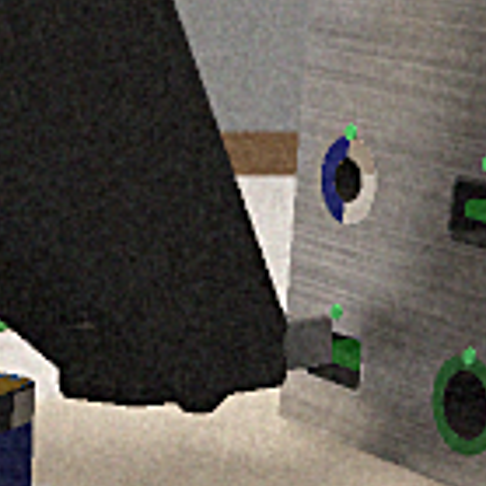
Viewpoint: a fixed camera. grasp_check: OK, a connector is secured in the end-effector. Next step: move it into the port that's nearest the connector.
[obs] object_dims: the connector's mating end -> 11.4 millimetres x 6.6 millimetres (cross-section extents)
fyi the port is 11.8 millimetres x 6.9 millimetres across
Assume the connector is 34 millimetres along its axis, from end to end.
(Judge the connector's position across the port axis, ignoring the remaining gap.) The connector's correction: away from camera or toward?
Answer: Away from the camera.
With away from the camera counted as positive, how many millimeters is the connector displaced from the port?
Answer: -2 mm
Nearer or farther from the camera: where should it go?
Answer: farther
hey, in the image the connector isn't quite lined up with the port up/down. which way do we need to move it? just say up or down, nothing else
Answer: down
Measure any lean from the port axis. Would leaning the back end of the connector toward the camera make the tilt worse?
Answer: Yes
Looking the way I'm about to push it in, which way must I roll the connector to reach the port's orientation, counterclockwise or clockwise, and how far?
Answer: Clockwise, 9°.
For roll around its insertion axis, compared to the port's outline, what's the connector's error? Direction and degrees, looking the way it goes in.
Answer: Counterclockwise 9°
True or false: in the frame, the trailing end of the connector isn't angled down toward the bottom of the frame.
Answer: False
